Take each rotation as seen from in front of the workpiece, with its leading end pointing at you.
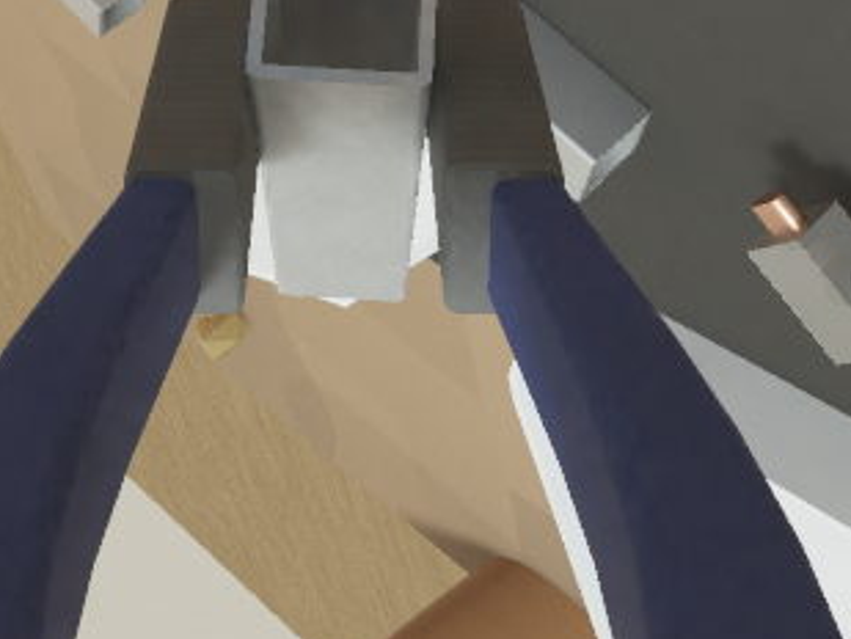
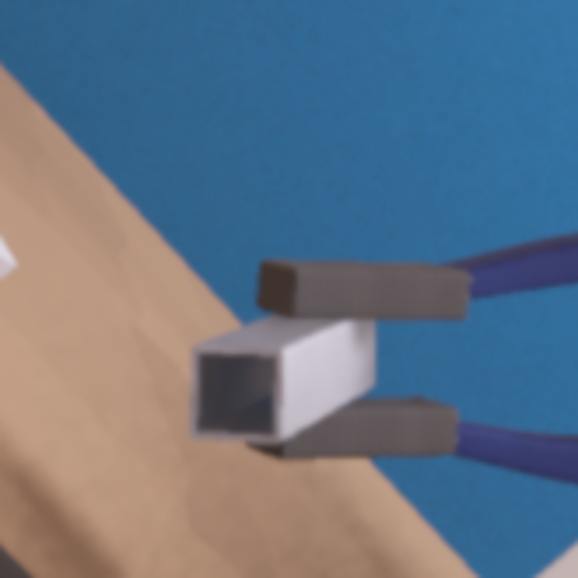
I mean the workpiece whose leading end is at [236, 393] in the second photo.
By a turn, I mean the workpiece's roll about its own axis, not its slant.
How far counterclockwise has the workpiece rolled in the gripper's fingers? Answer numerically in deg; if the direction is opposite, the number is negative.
4
